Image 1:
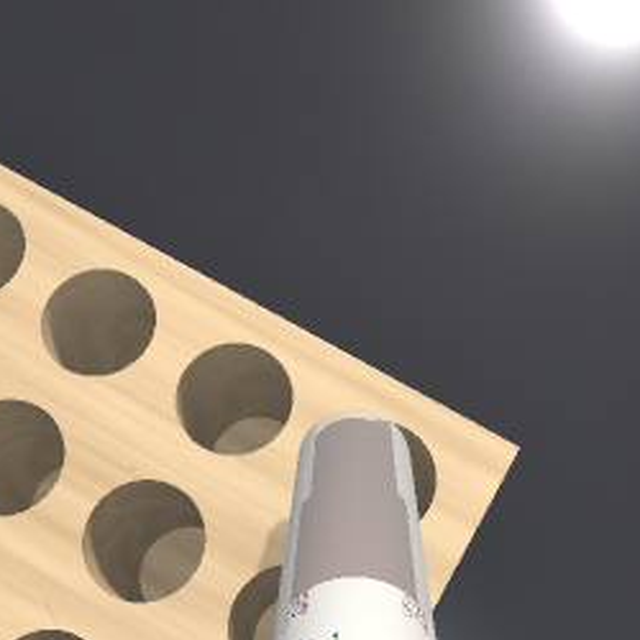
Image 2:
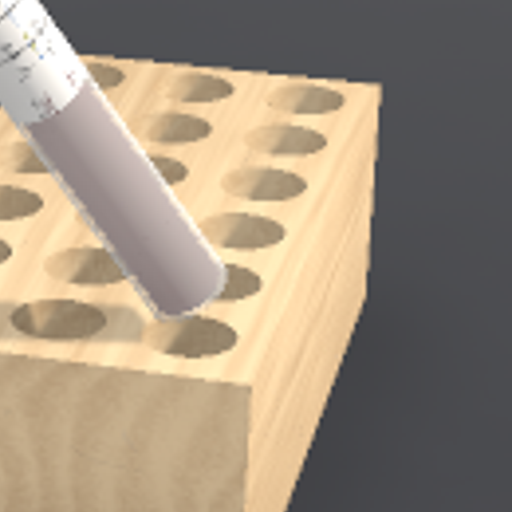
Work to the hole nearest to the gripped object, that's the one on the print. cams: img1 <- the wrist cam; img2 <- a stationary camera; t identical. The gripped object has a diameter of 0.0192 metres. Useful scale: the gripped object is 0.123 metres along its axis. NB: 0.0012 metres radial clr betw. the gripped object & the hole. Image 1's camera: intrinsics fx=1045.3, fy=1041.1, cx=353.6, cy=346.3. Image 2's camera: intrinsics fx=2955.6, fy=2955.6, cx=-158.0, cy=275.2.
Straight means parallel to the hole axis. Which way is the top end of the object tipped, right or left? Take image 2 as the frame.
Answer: It's tipped left.
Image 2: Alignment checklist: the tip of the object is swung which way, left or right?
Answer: right
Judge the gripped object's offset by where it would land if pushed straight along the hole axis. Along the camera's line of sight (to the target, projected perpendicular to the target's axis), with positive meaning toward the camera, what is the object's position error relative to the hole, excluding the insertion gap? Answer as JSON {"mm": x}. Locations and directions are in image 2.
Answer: {"mm": -4.4}
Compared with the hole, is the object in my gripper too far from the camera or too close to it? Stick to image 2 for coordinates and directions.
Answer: It's too far from the camera.
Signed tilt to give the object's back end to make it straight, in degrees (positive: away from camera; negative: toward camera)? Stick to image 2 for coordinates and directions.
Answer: +11.8°
